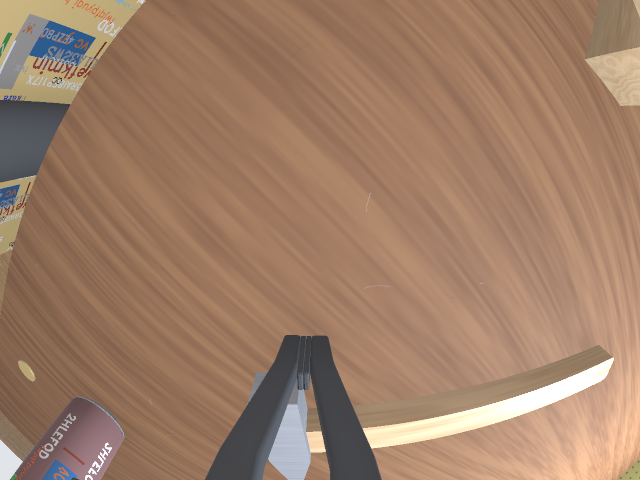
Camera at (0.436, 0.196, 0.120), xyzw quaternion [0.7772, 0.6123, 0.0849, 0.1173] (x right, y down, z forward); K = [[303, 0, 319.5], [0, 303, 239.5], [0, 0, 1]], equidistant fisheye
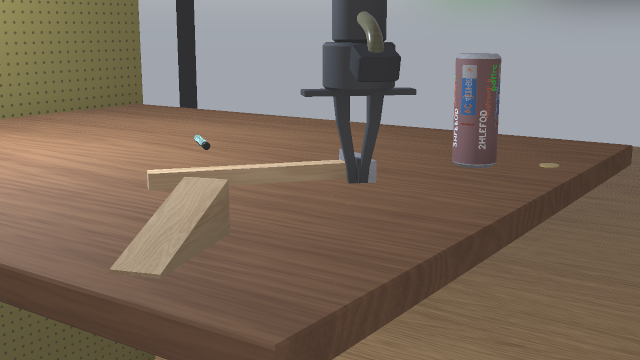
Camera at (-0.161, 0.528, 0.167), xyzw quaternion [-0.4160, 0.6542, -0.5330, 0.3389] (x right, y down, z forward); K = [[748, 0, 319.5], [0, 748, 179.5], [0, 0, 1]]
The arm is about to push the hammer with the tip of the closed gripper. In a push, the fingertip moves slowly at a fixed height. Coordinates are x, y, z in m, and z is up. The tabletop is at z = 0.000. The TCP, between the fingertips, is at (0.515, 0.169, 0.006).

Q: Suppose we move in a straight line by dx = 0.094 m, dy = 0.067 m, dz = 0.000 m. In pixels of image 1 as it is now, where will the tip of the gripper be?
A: (447, 430)

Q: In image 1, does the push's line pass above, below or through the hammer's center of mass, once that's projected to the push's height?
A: Above it

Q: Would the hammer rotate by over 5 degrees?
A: Yes.
